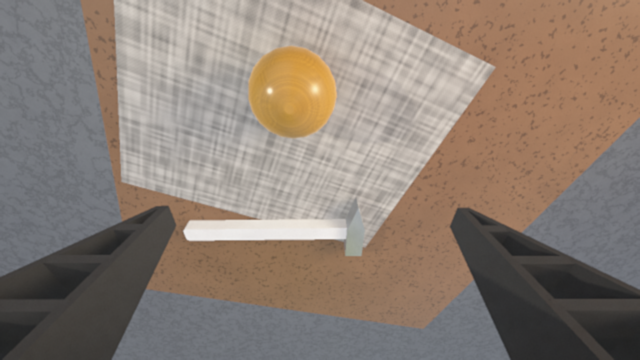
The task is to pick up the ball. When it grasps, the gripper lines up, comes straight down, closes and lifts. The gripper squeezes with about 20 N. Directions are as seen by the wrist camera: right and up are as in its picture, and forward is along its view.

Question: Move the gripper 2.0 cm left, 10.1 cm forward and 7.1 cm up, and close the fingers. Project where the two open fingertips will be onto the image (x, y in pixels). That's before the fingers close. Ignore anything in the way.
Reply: [222, 101] and [357, 103]

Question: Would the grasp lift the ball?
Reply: No.
